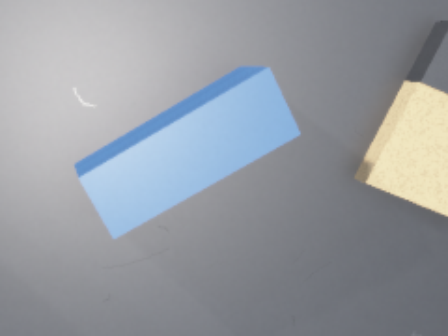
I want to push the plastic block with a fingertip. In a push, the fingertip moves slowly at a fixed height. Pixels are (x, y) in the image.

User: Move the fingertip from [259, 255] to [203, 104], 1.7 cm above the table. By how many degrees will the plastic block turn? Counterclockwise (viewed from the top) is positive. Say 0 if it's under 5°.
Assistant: 44
